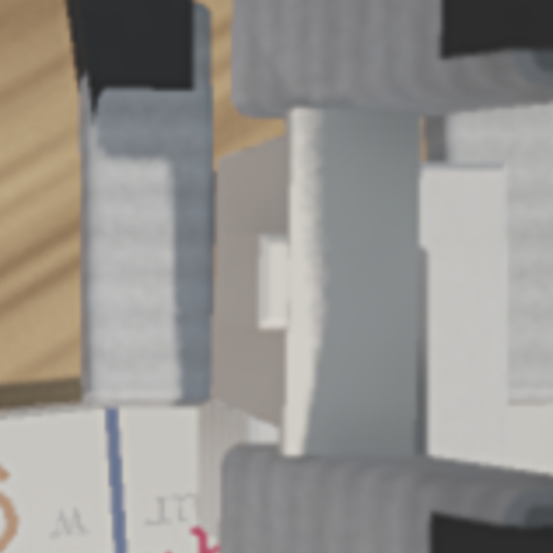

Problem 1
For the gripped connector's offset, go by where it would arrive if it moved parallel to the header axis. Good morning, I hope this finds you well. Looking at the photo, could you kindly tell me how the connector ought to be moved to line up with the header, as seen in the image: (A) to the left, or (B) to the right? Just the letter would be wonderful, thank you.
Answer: B
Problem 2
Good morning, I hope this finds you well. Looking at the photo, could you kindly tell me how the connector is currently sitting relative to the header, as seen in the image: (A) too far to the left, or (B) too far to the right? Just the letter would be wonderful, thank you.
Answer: A
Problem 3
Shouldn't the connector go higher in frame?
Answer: No
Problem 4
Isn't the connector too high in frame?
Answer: Yes
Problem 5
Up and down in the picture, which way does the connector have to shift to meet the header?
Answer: Down
